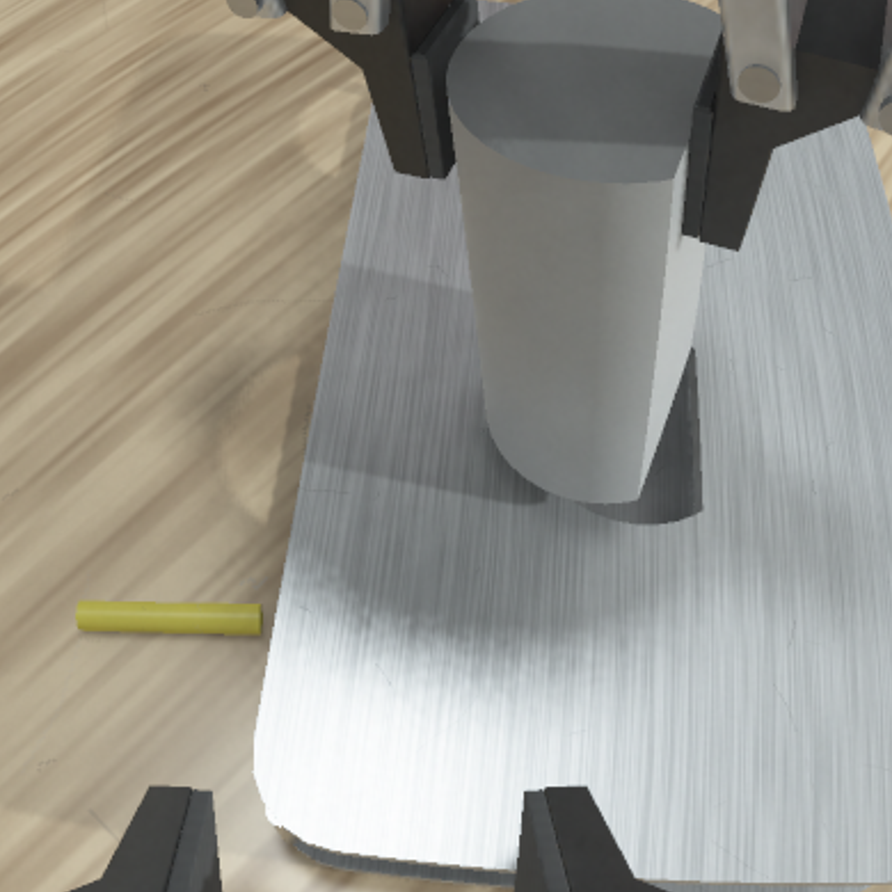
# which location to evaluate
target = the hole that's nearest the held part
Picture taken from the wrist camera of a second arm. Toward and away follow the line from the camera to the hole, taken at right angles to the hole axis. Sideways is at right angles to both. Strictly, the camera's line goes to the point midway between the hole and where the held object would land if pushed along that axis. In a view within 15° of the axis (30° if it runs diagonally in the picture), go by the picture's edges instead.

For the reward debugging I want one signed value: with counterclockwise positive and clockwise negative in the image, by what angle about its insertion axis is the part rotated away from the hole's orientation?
-18°
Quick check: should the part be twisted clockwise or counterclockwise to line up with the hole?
counterclockwise
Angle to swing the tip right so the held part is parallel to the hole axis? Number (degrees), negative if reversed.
-10
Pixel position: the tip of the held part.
(602, 400)
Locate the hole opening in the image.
(635, 418)
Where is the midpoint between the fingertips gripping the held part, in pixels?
(578, 167)
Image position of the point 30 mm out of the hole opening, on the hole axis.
(677, 318)
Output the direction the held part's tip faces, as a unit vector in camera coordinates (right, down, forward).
[0.16, 0.55, 0.82]
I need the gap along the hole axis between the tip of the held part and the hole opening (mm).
5
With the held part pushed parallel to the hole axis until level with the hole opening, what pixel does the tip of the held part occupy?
(596, 415)
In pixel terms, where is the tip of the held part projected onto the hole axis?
(641, 403)
